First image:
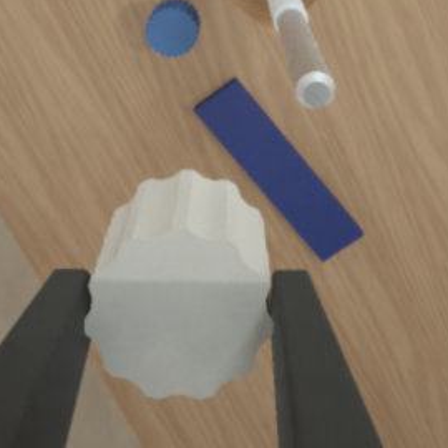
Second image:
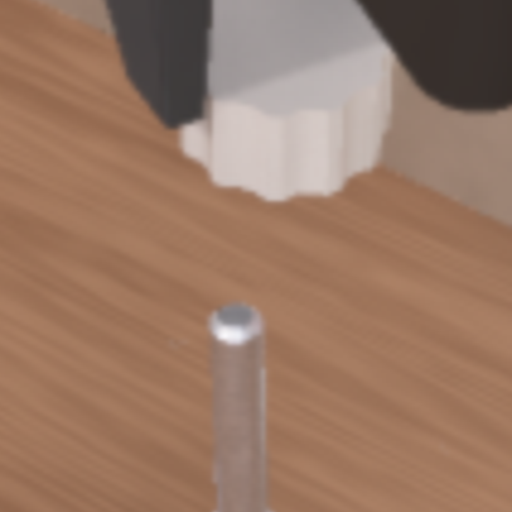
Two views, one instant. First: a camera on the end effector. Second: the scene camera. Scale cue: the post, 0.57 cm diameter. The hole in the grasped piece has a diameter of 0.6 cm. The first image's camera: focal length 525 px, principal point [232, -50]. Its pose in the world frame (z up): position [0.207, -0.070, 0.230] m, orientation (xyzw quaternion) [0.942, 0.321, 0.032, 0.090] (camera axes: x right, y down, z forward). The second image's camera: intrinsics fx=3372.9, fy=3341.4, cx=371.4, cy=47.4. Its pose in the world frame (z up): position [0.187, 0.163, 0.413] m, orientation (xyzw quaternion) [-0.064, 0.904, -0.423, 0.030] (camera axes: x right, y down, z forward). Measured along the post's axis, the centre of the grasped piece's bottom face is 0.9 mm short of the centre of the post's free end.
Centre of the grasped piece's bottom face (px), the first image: [187, 245]
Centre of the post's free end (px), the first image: [316, 93]
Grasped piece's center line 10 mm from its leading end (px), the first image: [181, 297]
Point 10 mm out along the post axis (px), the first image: [329, 130]
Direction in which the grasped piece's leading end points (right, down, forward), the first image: [0.00, -0.13, 0.99]
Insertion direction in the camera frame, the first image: [0.00, -0.19, 0.98]
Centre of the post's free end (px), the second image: [235, 316]
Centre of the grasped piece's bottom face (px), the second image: [283, 126]
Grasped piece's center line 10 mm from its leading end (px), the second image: [284, 62]
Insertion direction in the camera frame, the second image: [0.00, 0.77, 0.64]
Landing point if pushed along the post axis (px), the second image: [283, 132]
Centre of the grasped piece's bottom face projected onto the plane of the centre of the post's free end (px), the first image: [188, 240]
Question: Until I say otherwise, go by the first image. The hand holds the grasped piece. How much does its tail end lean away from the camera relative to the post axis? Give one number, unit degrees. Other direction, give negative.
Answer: -4
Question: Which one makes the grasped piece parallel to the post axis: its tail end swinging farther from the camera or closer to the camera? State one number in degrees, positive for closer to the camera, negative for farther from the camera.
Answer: -4
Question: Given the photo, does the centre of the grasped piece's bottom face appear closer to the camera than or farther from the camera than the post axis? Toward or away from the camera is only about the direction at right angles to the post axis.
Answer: Farther
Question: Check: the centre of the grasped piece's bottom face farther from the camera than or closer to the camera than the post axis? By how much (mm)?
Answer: 22.6 mm farther
